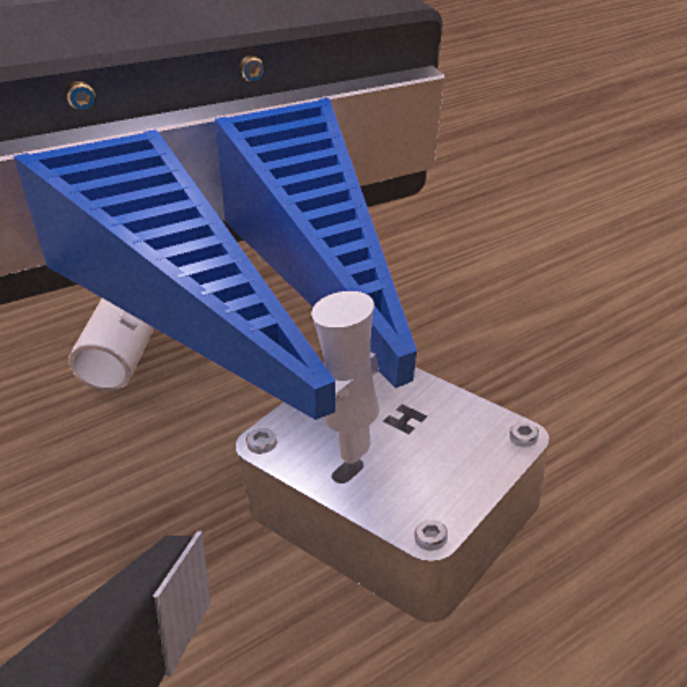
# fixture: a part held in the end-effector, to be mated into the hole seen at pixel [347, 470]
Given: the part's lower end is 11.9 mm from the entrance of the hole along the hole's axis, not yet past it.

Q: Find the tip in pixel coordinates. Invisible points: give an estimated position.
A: (355, 453)
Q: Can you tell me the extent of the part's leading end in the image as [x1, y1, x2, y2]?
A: [343, 443, 368, 463]
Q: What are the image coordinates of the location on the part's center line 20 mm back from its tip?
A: (348, 370)
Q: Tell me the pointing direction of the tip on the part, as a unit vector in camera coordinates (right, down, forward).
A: [-0.03, 0.73, 0.68]
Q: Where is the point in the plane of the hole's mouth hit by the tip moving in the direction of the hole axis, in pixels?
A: (359, 496)
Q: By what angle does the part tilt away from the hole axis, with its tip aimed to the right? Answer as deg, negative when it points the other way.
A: 0
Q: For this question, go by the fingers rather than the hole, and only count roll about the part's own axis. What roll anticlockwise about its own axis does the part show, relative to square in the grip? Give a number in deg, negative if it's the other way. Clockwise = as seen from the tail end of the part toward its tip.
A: 19
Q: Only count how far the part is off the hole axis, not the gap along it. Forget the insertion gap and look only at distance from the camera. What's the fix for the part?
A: Move it away from the camera.
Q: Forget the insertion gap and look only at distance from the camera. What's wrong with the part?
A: Too close to the camera.
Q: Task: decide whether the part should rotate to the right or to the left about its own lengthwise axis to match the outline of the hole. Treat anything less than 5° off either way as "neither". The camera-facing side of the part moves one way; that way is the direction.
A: neither
